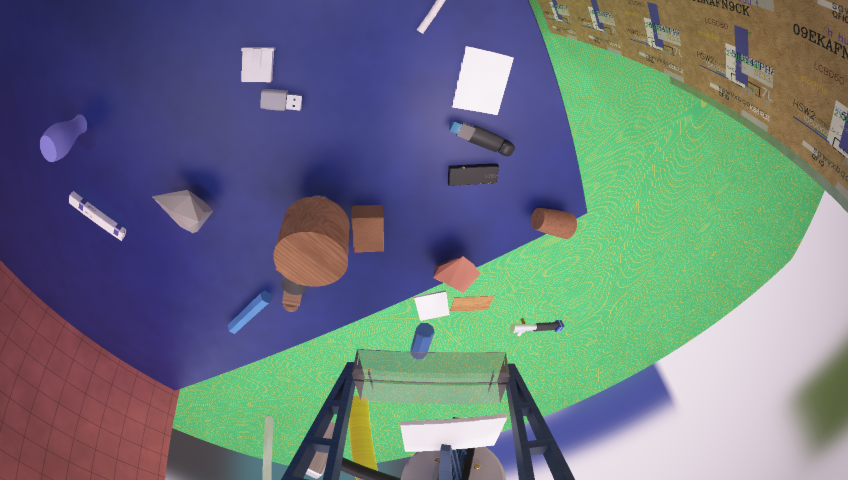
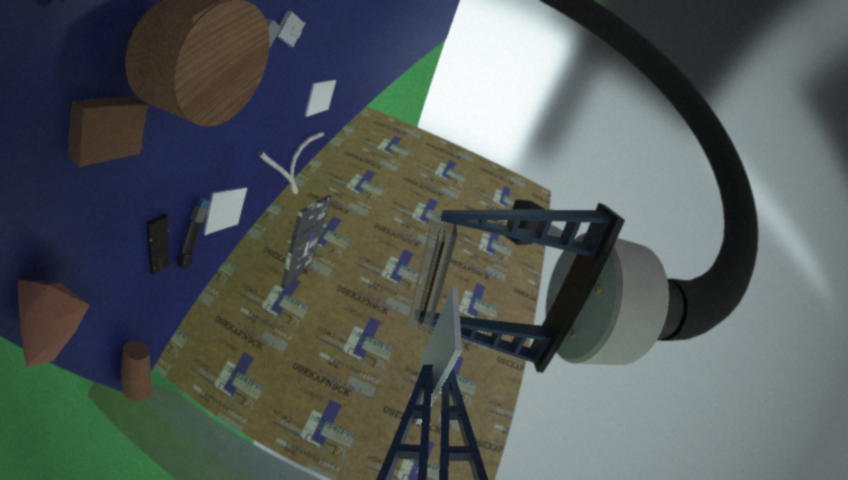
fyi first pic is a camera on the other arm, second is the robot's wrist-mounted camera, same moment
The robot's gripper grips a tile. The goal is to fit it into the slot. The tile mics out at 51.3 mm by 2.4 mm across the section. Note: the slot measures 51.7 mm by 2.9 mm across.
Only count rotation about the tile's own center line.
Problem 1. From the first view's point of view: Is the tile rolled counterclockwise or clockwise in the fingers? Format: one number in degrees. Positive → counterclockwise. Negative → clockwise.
17
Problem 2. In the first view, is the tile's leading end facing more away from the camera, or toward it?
toward
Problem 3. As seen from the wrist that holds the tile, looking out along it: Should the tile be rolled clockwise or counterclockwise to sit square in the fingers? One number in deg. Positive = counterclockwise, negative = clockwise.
17
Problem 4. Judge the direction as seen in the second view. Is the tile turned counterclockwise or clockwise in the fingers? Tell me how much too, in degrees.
17° clockwise
